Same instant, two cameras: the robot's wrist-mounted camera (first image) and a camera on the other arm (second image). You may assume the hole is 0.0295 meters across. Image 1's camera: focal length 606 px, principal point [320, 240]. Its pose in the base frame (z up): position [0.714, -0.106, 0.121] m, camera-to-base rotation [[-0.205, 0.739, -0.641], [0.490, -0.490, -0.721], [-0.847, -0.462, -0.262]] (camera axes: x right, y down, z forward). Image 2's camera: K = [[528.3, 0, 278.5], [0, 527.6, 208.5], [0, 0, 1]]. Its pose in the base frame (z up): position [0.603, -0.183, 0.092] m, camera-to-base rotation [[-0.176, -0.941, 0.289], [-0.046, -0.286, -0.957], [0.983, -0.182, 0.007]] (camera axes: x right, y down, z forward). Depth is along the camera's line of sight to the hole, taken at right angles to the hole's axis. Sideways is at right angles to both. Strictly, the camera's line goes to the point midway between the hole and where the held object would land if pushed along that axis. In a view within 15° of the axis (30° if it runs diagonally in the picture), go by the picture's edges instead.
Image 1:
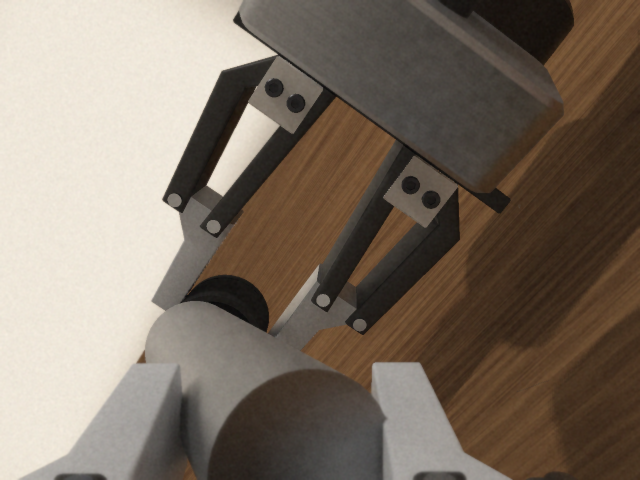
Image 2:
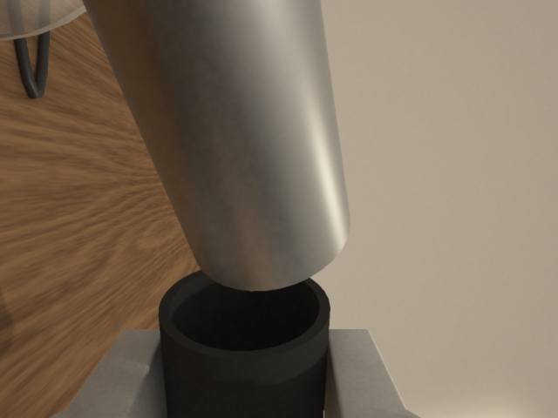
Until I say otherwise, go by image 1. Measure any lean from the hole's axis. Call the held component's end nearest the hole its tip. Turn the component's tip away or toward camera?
toward

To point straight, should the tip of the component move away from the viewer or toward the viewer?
toward

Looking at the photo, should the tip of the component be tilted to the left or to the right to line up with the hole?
To the right.

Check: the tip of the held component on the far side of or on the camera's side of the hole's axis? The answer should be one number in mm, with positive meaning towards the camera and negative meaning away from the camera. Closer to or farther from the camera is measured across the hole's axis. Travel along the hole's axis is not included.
+2.9

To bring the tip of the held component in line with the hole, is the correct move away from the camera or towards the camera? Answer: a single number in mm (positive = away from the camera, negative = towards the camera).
+2.9

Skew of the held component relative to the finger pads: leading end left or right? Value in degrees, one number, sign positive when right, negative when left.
-20

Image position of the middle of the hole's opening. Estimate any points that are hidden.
[212, 344]

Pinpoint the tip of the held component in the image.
[193, 348]

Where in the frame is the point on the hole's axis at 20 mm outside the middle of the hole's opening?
[201, 365]

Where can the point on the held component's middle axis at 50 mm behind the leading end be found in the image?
[228, 385]

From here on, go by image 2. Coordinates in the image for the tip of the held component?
[270, 227]

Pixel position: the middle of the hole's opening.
[245, 303]

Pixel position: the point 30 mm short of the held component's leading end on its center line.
[228, 79]

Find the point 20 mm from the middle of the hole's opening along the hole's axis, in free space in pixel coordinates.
[243, 210]

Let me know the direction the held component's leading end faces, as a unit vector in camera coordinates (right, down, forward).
[0.19, 0.73, 0.66]

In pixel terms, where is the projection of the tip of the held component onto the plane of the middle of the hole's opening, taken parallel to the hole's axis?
[269, 310]

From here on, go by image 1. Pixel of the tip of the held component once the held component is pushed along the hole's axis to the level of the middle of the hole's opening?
[204, 330]

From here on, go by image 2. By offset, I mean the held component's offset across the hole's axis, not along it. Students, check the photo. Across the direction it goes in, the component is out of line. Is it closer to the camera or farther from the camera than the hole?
Closer

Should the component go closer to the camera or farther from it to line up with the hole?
Farther
